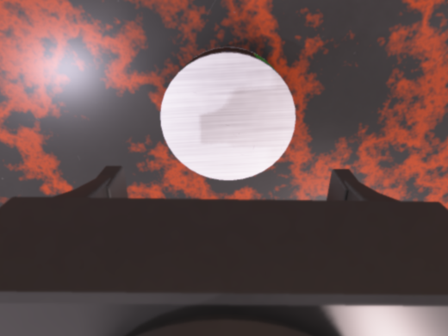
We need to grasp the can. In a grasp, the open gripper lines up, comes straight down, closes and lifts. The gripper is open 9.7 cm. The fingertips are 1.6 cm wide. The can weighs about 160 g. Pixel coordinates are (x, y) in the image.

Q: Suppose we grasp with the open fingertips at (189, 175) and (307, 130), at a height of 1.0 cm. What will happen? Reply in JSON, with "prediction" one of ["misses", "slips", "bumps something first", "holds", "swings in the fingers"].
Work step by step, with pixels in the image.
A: Way in: clear.
The fingers overlap it by 2.5 cm from their tips.
They meet a corner or a slope.
That's too steep for friction to hold.
Answer: {"prediction": "slips"}
